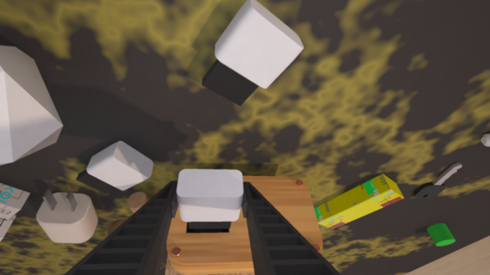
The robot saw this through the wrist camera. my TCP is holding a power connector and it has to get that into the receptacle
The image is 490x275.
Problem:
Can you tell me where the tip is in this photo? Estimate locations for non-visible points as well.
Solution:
[210, 221]
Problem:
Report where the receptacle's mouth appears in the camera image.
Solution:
[208, 224]
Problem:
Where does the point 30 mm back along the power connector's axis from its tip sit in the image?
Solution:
[210, 193]
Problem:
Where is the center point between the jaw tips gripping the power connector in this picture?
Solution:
[210, 187]
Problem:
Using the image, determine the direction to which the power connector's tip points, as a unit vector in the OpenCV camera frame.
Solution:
[-0.11, 0.66, 0.74]
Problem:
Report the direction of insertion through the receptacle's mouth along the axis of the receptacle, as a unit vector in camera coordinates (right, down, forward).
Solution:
[-0.12, 0.69, 0.72]
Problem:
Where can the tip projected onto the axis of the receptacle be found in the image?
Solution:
[208, 221]
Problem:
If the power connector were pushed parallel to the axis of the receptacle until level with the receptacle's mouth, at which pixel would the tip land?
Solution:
[210, 224]
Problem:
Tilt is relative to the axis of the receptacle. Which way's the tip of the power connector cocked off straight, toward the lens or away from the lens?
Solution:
Away
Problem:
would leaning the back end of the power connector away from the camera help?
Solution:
yes
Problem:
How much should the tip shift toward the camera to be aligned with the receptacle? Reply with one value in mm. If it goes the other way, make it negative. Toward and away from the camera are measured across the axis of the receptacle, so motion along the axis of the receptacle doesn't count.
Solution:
-0.1
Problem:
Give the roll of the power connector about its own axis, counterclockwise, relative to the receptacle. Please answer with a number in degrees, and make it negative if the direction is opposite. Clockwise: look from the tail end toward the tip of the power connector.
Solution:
-0.3
